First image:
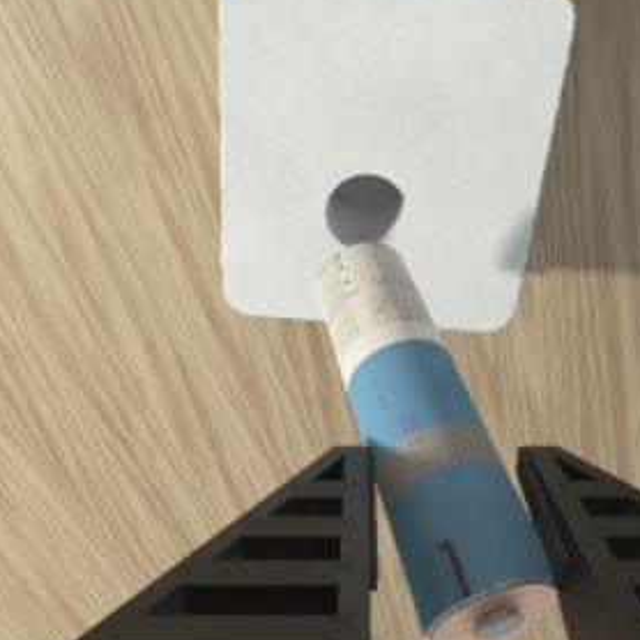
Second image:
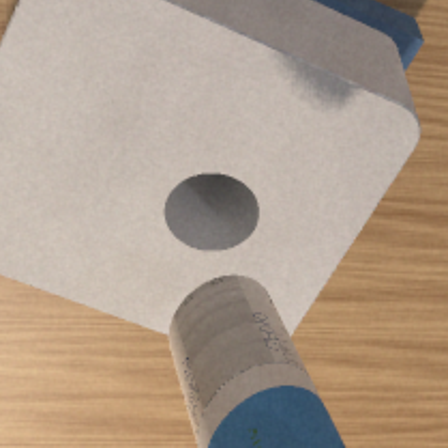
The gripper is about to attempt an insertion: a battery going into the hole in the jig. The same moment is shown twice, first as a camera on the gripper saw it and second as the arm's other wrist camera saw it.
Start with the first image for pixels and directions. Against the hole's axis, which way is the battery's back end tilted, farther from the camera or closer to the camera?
Farther

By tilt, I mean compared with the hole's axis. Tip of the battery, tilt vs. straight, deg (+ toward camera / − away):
14.7°

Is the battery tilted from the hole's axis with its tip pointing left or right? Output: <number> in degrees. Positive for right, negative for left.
-14.9
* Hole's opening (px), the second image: (212, 212)
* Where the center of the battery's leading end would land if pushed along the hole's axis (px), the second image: (229, 223)
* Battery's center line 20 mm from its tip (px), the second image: (256, 413)
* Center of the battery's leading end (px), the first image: (360, 278)
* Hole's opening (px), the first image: (366, 213)
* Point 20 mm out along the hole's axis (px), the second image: (202, 292)
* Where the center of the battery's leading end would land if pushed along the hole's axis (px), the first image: (361, 231)
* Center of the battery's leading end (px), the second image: (221, 323)

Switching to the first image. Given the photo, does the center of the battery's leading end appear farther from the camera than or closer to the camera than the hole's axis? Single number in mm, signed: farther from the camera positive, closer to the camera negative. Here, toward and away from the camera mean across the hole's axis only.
4.3
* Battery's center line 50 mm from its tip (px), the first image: (452, 508)
